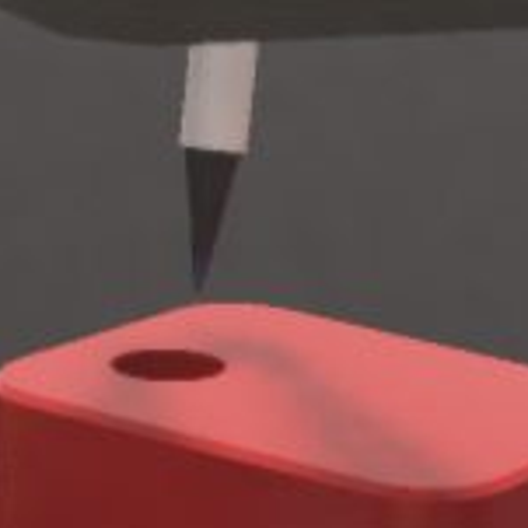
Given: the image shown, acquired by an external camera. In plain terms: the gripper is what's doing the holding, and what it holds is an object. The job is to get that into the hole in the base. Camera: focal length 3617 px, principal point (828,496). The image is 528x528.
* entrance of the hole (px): (168,365)
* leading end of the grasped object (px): (197,291)
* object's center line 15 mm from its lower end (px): (211,158)
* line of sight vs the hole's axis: 73 deg
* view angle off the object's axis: 87 deg
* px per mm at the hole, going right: 9.0
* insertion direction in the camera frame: [-0.08, 0.95, 0.31]
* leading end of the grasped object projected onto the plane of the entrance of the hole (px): (195,370)

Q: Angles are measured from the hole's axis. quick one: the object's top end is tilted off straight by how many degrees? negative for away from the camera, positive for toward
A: -12°

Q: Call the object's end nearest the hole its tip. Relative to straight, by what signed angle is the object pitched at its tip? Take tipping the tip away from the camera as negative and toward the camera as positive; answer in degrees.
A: +12°

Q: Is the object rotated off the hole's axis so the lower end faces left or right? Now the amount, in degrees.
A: 5 deg left

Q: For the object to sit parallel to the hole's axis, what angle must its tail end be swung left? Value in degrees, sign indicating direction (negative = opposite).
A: 5

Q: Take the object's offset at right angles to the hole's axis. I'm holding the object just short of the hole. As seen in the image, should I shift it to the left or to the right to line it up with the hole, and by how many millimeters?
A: To the left, 3 mm

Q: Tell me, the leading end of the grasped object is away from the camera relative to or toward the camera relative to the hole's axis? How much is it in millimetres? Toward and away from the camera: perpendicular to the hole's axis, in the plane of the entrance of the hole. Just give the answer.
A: 2 mm toward
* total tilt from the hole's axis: 13 deg
